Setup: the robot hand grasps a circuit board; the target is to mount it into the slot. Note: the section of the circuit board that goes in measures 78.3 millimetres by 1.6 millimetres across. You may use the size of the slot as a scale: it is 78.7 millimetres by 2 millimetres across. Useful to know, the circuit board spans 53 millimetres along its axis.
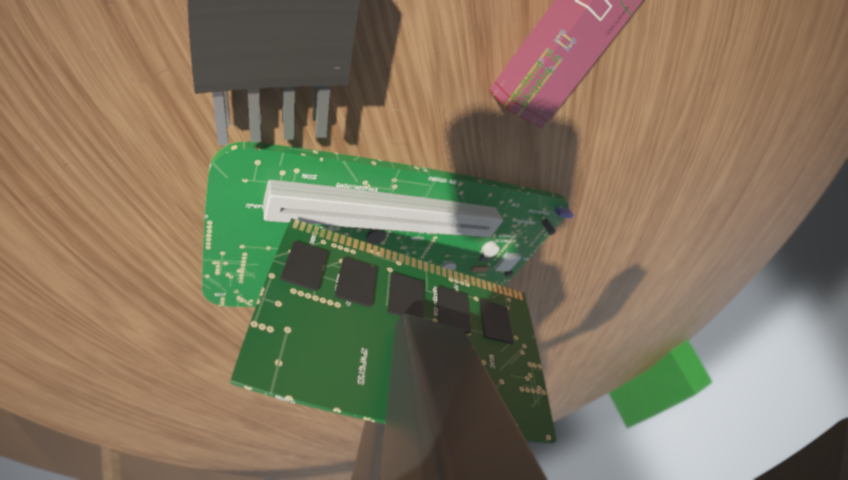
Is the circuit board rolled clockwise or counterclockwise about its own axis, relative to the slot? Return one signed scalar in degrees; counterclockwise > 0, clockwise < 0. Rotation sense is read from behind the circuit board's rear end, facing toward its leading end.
1
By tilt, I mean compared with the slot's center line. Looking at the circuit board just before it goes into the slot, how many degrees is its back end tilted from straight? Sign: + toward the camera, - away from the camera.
+16°
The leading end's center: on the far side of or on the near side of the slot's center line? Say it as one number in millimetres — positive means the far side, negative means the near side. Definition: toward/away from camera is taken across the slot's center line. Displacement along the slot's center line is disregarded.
0.0
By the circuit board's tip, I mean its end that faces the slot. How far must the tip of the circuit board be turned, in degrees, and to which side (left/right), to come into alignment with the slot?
16 degrees, left
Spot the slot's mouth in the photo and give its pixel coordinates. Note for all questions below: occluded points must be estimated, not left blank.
(399, 220)
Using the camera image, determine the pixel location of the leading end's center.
(416, 260)
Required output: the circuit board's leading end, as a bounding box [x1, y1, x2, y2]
[295, 219, 520, 294]
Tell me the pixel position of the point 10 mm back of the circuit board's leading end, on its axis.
(415, 284)
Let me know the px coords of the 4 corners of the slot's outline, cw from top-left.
(285, 207), (488, 226), (485, 229), (284, 212)
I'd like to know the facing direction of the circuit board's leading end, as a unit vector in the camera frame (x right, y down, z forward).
[0.00, -0.63, 0.77]
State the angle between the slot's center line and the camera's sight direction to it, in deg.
50
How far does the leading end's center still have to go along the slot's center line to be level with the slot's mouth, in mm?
17.1 mm
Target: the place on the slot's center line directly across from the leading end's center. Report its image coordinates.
(415, 260)
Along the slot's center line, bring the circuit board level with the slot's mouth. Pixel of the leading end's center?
(400, 220)
